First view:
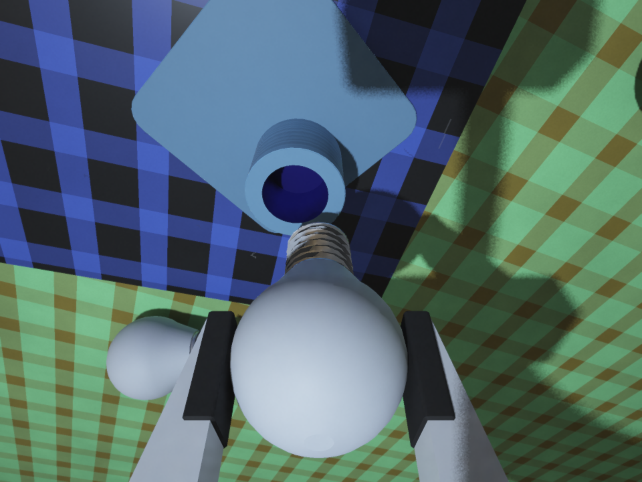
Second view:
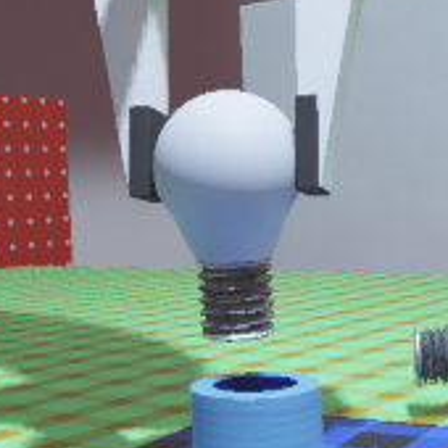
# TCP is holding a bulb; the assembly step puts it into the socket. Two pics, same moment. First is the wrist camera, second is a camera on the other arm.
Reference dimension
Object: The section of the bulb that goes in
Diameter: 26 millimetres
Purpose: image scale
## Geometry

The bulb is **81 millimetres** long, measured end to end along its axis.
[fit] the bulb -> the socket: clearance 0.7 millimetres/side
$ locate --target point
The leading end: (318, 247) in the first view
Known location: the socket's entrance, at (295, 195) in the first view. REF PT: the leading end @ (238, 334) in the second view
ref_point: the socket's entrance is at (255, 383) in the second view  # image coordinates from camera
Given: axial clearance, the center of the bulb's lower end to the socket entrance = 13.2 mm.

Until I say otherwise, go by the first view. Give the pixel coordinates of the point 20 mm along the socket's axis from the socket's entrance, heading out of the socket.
(292, 223)

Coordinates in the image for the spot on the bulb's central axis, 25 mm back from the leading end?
(318, 287)

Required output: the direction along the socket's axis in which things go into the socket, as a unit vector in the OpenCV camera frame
[0.00, -0.60, 0.80]

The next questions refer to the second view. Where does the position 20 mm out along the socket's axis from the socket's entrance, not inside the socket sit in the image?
(252, 320)

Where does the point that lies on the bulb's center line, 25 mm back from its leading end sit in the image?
(233, 260)

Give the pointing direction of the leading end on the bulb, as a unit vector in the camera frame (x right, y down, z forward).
[0.06, 0.99, 0.10]

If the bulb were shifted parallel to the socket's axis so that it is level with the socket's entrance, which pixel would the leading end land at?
(239, 373)

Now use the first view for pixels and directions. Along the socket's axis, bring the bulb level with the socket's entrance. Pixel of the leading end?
(318, 229)

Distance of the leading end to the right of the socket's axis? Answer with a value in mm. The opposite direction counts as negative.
11

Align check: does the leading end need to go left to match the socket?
yes

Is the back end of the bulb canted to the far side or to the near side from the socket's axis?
near side

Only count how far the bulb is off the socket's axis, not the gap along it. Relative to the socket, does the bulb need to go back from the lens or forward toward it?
Forward toward the lens, 16 mm.
